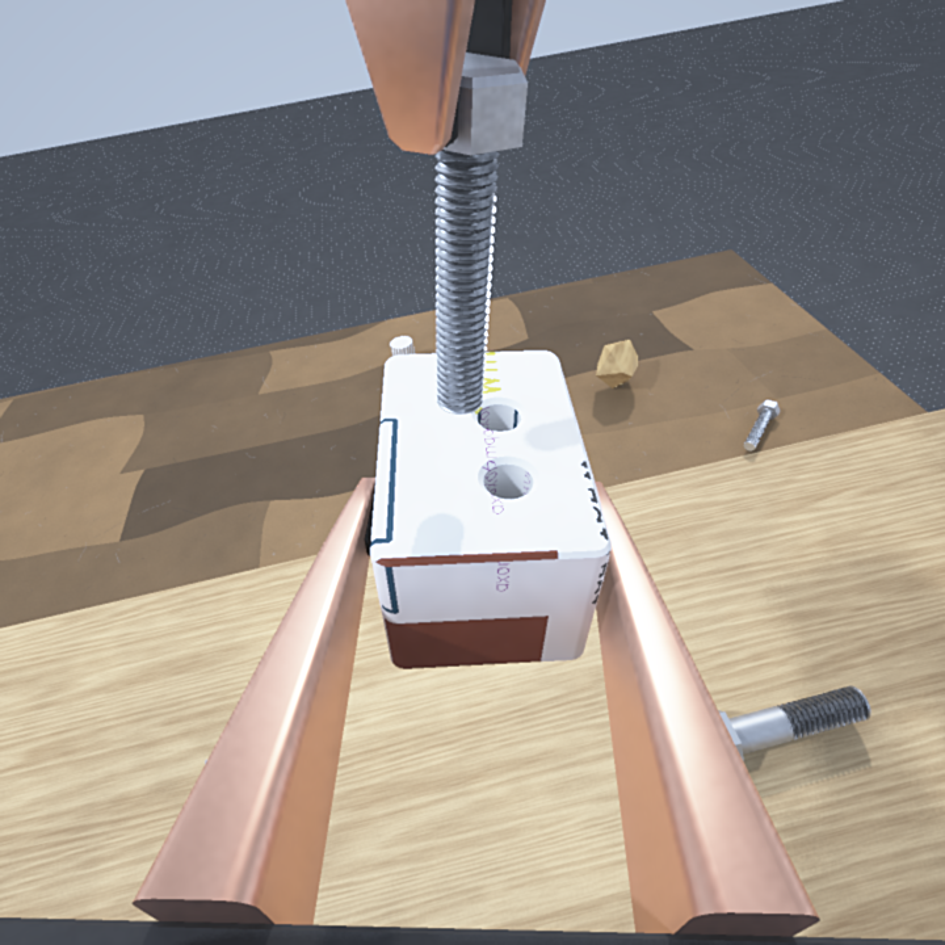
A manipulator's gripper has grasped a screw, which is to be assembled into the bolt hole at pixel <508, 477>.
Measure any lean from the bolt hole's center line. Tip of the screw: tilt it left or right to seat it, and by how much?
Right by 2°
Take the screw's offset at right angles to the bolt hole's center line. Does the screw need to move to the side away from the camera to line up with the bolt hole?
No
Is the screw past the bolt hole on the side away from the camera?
Yes
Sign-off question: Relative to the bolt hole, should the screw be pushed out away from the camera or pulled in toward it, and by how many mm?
In toward the camera, 3.4 mm
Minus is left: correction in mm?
6.6 mm
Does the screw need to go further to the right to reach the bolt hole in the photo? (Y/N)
Y
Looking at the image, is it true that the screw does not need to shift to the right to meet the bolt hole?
No
